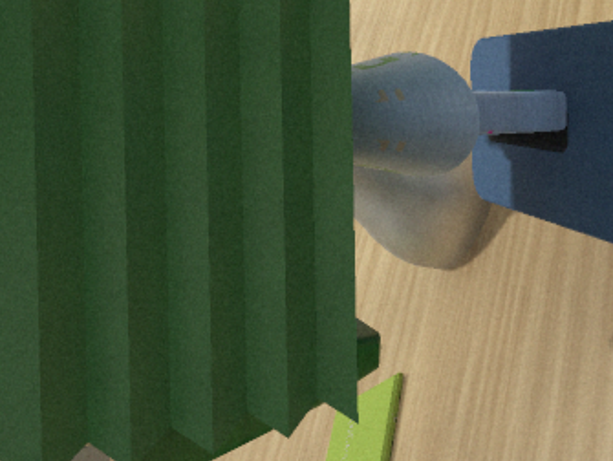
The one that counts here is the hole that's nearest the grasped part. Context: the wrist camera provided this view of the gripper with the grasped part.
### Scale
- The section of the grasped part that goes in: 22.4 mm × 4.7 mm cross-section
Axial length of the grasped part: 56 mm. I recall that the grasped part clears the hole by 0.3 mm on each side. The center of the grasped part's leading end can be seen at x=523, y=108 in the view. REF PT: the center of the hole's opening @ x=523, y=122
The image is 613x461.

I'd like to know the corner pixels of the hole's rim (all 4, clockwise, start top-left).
x=487, y=100, x=565, y=104, x=566, y=149, x=488, y=137
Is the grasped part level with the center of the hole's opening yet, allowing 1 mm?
yes
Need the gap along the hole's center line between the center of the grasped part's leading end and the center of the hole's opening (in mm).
0.7 mm
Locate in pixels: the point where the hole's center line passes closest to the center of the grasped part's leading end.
x=518, y=123
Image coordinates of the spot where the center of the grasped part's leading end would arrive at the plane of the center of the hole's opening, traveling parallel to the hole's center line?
x=528, y=108
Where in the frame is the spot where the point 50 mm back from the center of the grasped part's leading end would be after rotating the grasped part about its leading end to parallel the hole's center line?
x=88, y=124
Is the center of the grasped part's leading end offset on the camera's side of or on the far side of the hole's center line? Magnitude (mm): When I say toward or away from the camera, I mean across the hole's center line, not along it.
camera's side, 1.9 mm
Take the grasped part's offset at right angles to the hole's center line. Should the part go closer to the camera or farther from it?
Farther
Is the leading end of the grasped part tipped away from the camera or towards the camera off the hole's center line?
away
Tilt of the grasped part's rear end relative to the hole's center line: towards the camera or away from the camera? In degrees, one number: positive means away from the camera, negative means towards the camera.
-1.6
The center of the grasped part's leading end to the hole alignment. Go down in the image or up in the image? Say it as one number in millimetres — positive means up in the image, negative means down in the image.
-1.9
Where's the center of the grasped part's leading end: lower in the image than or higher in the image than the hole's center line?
higher
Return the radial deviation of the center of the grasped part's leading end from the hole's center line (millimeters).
2.6 mm
